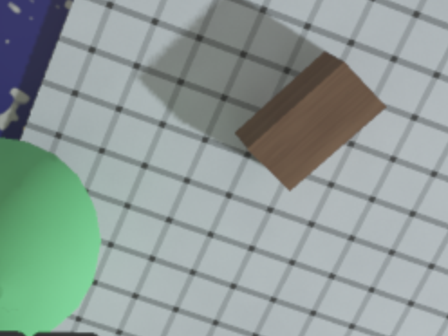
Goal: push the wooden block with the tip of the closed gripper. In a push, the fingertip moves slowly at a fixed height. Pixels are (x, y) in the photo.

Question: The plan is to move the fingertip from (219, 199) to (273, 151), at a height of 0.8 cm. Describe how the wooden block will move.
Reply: It slides along with almost no turn.
